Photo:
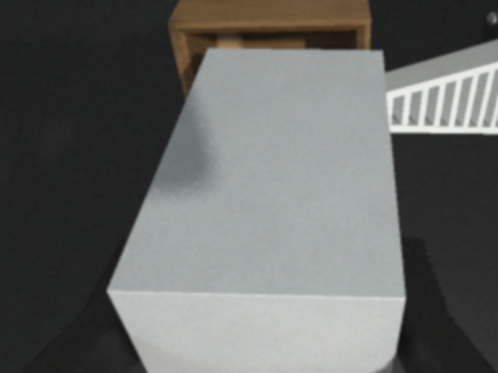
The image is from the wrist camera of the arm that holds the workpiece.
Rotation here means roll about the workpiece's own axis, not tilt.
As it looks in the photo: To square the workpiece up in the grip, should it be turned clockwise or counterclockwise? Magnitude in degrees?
0.0°
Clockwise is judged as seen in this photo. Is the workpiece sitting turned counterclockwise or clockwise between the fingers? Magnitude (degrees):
0.0°
